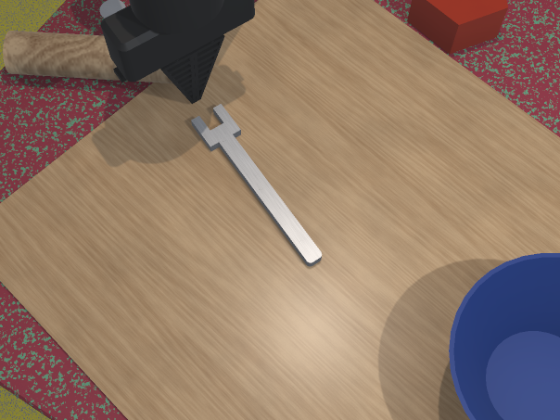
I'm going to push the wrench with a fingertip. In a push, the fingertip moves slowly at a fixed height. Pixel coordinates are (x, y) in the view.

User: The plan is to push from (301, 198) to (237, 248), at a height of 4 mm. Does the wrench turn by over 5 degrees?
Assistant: Yes
